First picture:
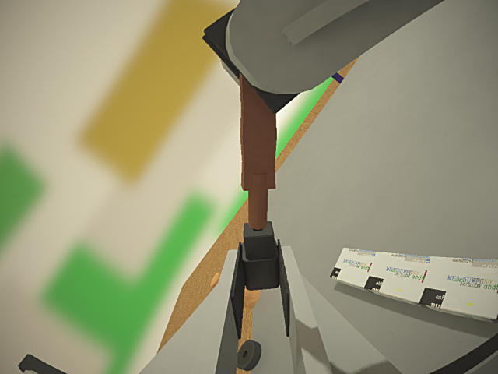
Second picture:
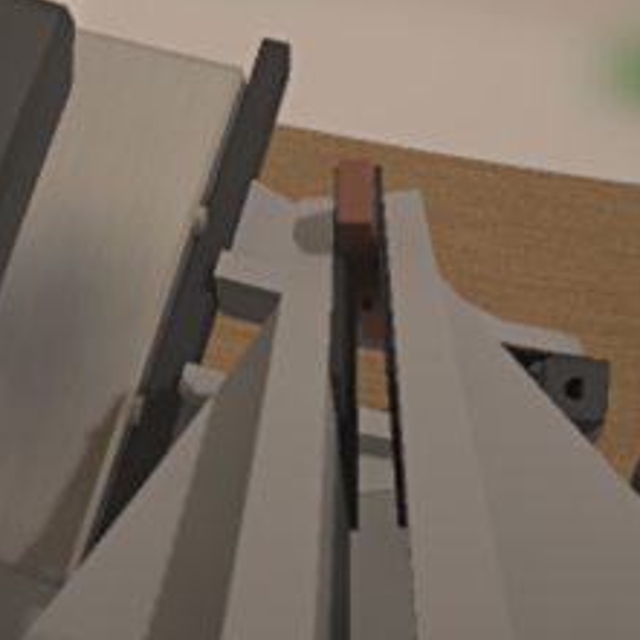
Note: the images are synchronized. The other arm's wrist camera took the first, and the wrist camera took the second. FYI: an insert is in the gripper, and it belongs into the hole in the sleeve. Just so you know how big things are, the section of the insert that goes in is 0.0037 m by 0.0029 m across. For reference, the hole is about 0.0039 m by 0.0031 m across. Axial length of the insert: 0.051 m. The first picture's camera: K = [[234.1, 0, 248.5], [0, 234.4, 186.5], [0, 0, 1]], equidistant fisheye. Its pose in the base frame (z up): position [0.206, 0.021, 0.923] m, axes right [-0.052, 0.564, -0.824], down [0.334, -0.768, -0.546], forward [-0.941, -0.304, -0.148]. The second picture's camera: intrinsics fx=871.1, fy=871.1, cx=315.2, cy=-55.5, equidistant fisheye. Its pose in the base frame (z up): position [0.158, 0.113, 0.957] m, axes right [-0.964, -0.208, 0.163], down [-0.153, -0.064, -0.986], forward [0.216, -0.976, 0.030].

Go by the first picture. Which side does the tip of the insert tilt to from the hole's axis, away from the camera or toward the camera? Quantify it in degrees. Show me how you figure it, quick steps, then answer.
If it were straight, the insert would be seen about 60° from end-on
It's seen about 60° from end-on
Its back end leans 60 - 60 = 0°
=> 0°
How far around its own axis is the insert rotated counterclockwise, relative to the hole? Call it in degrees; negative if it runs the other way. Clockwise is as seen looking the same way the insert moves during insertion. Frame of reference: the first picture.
9
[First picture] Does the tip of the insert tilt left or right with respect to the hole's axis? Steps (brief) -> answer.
Tip at (257, 224)
20 mm back along its center line: (258, 121)
If it were straight, that would be at (249, 121)
The difference has a component of 9.2 px right
At about 5.85 px/mm, that's 9.2 / 5.85 = 1.6 mm
Its back end leans asin(1.6 / 20) = 5° that way, so its tip points left
=> left
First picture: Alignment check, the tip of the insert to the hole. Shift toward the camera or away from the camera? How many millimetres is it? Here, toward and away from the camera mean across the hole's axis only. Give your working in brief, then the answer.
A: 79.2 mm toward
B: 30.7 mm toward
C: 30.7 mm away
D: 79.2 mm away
The first picture: tip at (257, 224), hole at (258, 228)
The second picture: tip at (375, 329), hole at (576, 388)
Let g be the gap along the axis, d the offset away from the first picture's camera, and s the offset to the right in the first picture
s ≈ 0.0 mm
In the first picture it looks 0.7 mm out along the axis: 0.86 g + 0.51 d = 0.7
In the second picture it looks -25.8 mm across the axis (right is positive): 0.84 d + 0.54 s = -25.8
Solving: g = 19.0 mm, d = -30.7 mm
=> C
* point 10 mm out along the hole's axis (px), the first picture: (255, 202)
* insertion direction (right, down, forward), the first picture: [0.09, 0.93, 0.35]
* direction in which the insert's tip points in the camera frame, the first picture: [0.01, 0.94, 0.35]
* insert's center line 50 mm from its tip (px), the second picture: (354, 194)
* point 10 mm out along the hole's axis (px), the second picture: (589, 372)
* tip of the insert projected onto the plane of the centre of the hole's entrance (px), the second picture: (377, 365)
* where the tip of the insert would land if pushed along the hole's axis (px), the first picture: (263, 291)
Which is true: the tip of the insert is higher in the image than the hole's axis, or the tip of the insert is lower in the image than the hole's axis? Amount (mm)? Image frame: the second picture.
higher, 6.3 mm
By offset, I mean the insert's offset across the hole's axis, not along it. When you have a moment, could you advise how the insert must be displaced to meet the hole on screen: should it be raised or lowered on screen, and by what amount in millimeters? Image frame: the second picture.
Lowered, 6.3 mm
